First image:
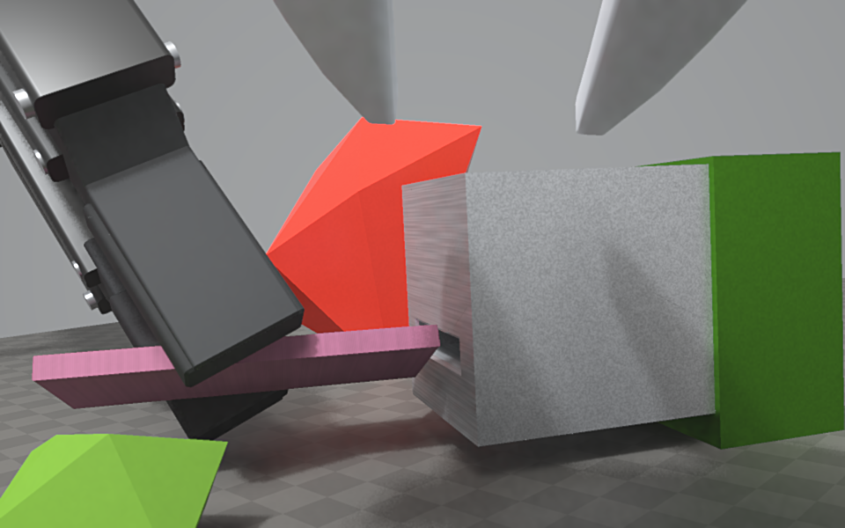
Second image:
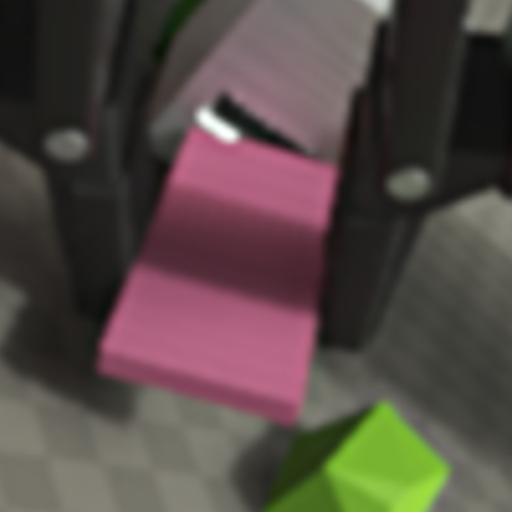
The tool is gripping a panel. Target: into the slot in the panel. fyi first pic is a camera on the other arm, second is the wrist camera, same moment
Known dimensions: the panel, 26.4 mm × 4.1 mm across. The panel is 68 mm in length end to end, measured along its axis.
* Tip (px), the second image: (262, 156)
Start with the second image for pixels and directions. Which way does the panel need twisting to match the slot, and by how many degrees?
Clockwise, 24°
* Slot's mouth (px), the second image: (276, 150)
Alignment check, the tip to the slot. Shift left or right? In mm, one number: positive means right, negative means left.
2.3
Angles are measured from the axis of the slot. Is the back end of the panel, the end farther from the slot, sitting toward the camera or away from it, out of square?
Toward the camera
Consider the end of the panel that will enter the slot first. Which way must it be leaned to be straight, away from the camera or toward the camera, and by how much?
Toward the camera, 2°
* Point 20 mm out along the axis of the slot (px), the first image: (334, 354)
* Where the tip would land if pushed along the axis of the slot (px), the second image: (262, 152)
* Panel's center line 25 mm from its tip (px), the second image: (243, 225)
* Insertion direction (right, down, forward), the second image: [0.07, -0.51, 0.86]
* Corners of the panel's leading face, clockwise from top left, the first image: (437, 324), (440, 346), (416, 377), (413, 358)
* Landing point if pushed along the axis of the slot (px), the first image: (433, 352)
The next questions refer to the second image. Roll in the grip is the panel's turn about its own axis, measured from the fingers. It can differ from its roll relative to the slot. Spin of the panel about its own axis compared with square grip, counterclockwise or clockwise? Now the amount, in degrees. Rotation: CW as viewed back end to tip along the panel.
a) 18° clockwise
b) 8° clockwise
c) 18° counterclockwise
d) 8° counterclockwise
b
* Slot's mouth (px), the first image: (435, 344)
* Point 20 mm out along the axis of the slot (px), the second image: (269, 208)
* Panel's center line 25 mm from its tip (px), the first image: (297, 363)
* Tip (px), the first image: (426, 352)
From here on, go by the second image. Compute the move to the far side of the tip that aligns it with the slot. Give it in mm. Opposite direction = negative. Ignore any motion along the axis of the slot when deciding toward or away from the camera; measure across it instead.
-0.7
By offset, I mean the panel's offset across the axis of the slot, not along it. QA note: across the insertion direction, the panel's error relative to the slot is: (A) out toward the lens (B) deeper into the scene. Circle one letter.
B
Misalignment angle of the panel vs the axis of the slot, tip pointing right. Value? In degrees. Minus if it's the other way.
3
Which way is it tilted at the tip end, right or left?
right
